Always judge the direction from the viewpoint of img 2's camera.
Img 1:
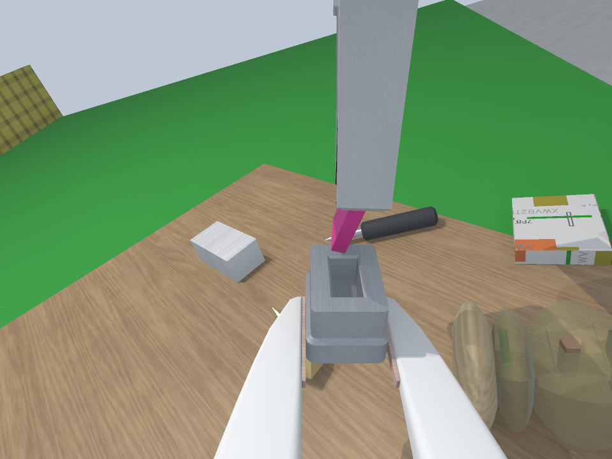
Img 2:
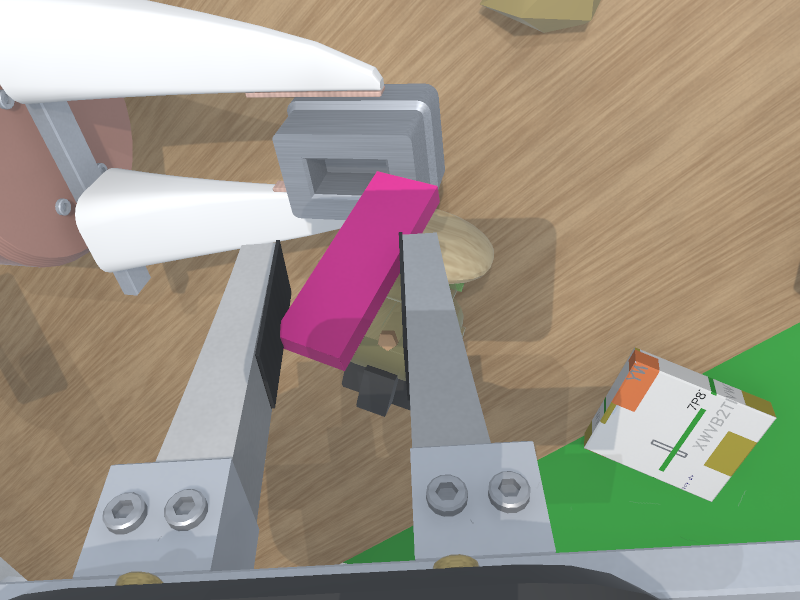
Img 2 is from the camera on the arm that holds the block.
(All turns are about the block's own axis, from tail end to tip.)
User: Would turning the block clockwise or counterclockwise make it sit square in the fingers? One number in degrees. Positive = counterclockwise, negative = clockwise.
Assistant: -6
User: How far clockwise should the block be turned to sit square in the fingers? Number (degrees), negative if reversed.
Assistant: +6
